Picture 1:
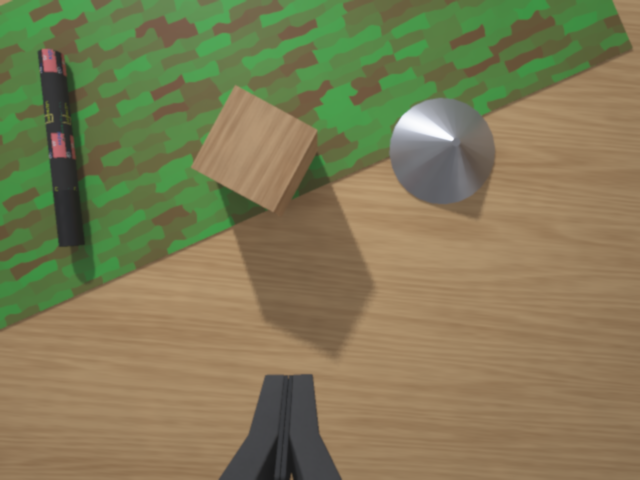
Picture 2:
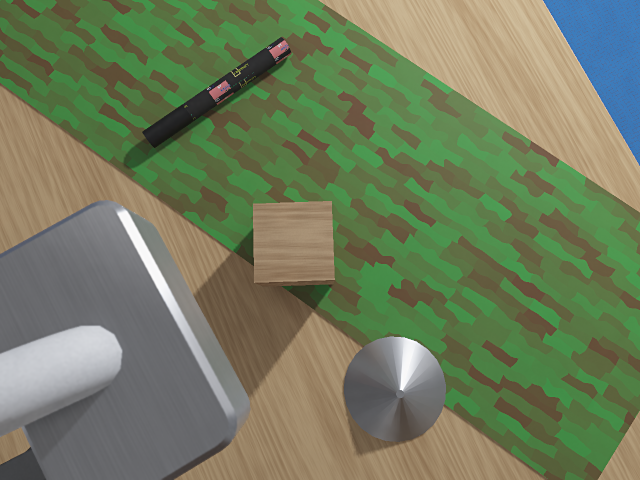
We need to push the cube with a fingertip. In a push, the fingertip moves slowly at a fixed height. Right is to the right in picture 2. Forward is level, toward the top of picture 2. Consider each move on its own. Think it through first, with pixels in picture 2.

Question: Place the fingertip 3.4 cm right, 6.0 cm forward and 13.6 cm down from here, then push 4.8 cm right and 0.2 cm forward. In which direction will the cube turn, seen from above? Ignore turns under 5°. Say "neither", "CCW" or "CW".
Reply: Center of mass: (295, 246)
Path: (237, 273) to (298, 270)
Looking along the push, its line passes 1.8 cm right of the center of mass.
Pushing on the right turns it counterclockwise.
Answer: CCW

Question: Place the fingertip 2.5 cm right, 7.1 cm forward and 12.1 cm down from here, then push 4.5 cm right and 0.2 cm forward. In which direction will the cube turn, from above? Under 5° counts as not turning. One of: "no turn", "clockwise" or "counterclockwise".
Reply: Center of mass: (295, 246)
Path: (222, 257) to (281, 255)
Looking along the push, its line passes 0.7 cm right of the center of mass.
Pushing on the right turns it counterclockwise.
Answer: counterclockwise

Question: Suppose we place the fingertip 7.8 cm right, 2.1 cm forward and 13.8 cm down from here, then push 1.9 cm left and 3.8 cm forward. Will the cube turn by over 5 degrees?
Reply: Center of mass: (295, 246)
Path: (293, 323) to (269, 274)
Looking along the push, its line passes 2.7 cm left of the center of mass.
Pushing on the left turns it clockwise.
Answer: Yes.

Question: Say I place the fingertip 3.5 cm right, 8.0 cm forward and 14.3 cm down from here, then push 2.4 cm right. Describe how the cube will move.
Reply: Center of mass: (295, 246)
Path: (240, 249) to (270, 249)
The line of the push goes through the center of mass.
That leaves almost no lever to turn it.
Answer: It slides along with almost no turn.

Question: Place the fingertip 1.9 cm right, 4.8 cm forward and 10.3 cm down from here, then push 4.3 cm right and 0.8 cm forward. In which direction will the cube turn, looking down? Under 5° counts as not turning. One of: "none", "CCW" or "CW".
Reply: Center of mass: (295, 246)
Path: (209, 286) to (269, 275)
Looking along the push, its line passes 2.0 cm right of the center of mass.
Pushing on the right turns it counterclockwise.
Answer: CCW
